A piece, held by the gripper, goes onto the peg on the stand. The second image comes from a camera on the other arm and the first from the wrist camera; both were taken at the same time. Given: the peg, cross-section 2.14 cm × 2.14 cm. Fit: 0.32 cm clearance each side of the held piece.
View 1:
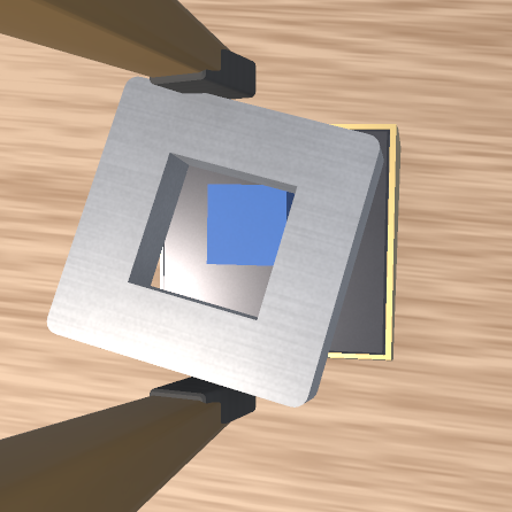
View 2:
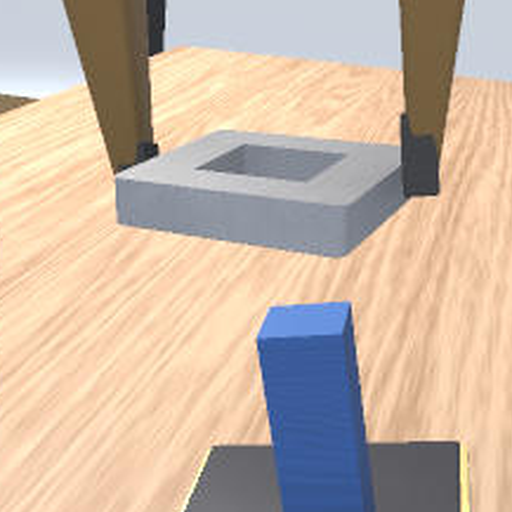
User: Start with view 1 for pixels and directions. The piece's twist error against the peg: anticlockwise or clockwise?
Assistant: The twist error is clockwise.

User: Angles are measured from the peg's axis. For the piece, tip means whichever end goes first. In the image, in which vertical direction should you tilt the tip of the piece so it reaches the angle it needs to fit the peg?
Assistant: Up

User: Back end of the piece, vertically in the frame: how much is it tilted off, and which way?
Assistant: 9°, up

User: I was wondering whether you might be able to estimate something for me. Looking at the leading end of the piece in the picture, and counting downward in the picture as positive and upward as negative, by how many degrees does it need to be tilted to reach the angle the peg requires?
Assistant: -9°

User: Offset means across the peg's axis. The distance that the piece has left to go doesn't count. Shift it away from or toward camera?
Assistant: Away

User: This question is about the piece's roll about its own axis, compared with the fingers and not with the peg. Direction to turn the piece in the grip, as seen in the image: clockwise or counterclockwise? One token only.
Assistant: counterclockwise

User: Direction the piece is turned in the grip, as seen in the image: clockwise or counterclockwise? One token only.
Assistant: clockwise

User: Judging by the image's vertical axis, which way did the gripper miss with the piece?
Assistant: Down

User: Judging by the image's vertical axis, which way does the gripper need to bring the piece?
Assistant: Up
